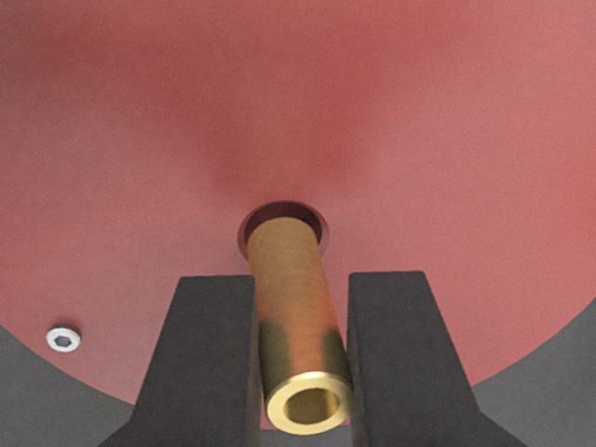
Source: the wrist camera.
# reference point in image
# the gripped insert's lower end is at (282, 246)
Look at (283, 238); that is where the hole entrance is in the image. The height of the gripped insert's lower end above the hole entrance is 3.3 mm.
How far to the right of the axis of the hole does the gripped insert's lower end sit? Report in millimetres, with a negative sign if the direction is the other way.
-0.4
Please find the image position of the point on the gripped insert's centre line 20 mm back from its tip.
(298, 336)
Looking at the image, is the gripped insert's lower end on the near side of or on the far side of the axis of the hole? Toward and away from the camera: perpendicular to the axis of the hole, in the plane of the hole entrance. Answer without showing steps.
Near side
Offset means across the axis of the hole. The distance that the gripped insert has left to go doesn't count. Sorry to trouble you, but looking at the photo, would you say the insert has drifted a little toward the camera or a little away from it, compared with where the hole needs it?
toward
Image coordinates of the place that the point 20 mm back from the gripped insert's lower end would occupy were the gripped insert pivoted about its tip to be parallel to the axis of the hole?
(289, 337)
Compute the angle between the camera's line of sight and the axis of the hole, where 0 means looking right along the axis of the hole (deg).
37
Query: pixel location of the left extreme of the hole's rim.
(244, 241)
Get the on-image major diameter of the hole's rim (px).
79
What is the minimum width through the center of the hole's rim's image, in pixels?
63
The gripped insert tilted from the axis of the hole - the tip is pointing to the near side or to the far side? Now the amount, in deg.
0°
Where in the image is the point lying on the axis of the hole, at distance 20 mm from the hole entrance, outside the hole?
(291, 325)
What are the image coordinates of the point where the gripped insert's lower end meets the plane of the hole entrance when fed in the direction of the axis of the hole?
(281, 234)
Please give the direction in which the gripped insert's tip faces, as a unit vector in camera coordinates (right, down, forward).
[-0.13, -0.58, 0.81]
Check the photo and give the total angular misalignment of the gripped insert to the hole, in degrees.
3
